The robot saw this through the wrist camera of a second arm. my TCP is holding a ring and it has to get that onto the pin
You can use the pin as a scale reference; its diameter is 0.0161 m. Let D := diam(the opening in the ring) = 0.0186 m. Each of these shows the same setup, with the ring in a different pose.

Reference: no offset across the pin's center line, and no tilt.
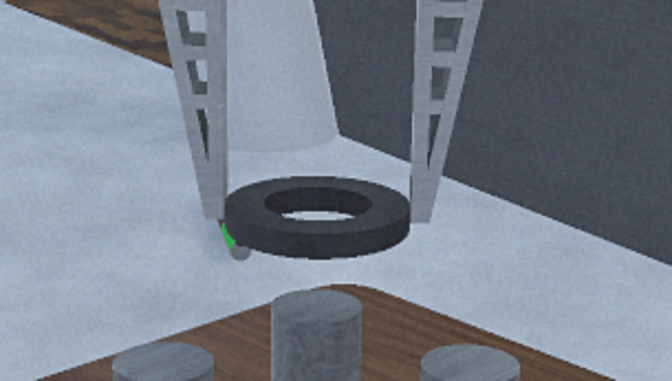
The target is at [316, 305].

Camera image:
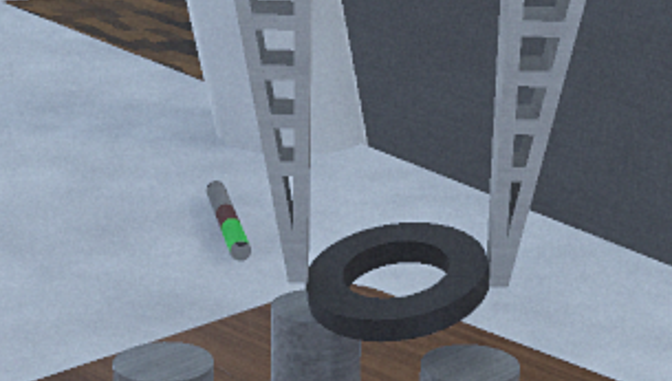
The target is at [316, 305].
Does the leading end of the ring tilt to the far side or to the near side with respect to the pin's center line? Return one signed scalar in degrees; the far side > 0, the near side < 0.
+11
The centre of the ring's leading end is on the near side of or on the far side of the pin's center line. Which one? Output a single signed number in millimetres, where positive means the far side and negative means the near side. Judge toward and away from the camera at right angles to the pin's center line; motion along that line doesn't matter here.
-2.1

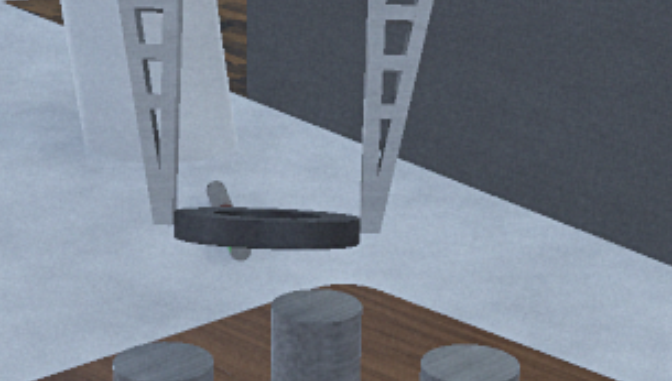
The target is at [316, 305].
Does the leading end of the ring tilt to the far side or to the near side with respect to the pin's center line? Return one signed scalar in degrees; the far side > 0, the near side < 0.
-15
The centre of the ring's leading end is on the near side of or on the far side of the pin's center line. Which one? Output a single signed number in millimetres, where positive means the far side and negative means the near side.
-2.4

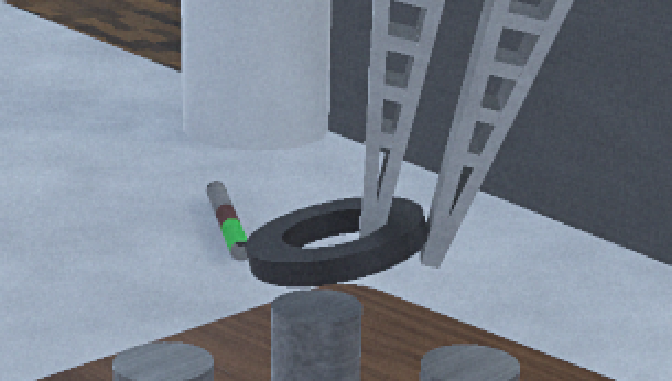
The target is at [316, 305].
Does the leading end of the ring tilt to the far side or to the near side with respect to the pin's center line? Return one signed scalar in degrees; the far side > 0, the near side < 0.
0
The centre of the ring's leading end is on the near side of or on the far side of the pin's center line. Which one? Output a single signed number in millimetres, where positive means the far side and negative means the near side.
+2.4

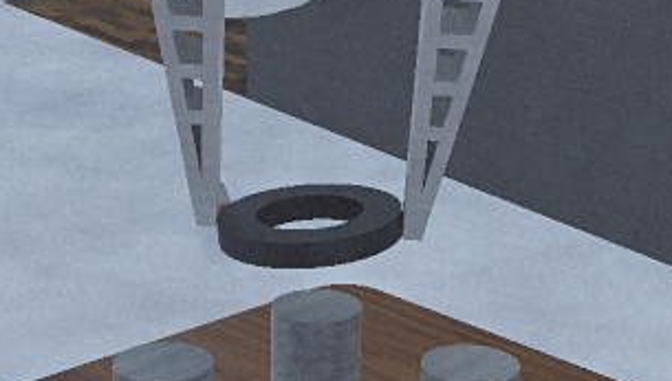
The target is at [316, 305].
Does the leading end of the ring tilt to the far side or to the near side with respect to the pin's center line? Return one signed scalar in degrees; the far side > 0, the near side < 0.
0
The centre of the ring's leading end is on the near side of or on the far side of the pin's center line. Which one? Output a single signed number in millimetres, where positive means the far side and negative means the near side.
-1.7

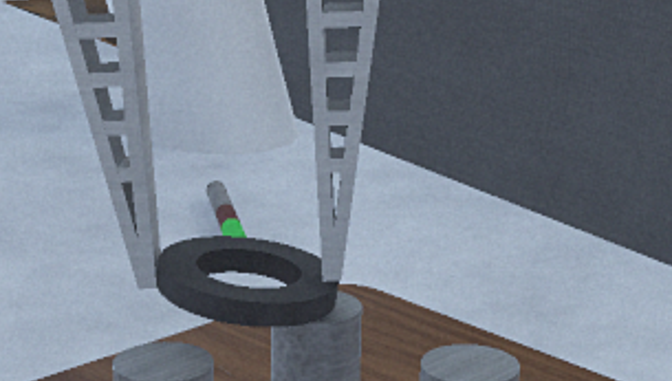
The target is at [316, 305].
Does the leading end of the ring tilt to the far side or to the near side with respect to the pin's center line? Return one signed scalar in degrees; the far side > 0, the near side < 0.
0
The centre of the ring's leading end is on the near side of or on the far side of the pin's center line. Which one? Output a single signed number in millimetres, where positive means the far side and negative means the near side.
+1.3

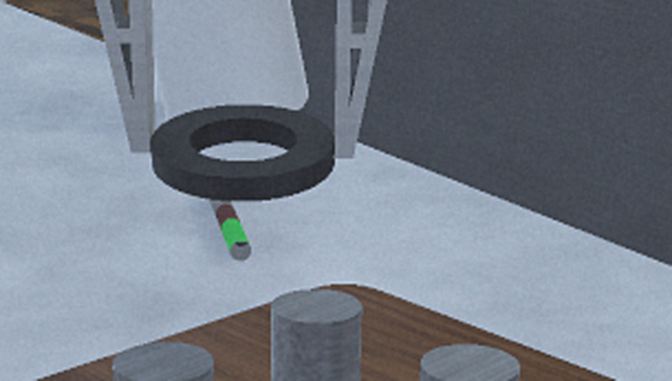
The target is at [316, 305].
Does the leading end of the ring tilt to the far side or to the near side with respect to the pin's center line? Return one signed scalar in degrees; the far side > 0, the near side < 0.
+8
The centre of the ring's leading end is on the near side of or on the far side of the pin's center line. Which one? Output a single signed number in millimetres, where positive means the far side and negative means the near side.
+7.9

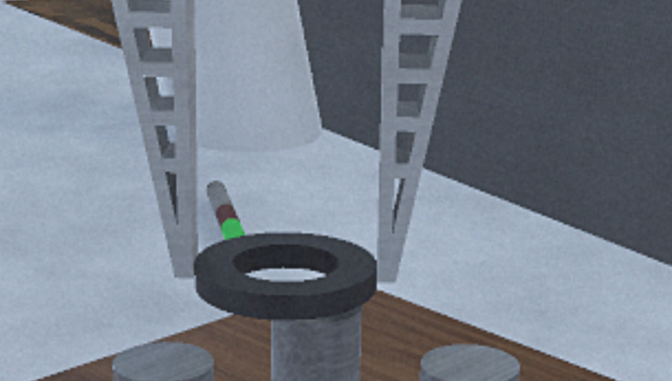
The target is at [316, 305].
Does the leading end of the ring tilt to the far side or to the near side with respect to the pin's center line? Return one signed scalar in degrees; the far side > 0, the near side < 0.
0
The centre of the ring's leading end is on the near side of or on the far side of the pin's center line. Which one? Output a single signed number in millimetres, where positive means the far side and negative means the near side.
+0.4
